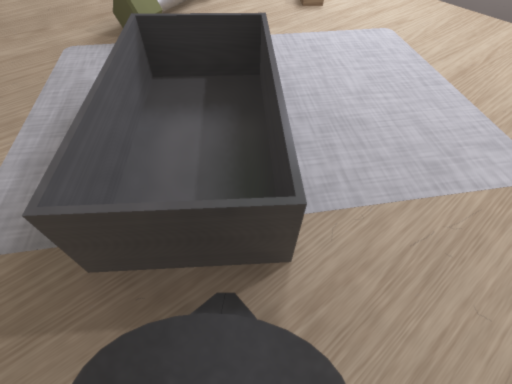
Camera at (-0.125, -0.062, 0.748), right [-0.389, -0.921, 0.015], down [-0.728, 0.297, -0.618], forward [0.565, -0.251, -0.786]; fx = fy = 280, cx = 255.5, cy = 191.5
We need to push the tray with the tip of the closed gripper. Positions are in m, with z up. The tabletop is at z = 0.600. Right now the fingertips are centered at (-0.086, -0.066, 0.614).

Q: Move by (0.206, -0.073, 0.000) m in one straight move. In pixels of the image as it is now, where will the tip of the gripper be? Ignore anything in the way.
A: (228, 66)

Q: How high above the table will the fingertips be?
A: 0.014 m

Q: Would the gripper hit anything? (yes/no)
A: yes

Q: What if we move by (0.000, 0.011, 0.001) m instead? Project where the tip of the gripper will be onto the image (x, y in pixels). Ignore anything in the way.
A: (202, 317)

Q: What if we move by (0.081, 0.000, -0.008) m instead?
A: (186, 191)
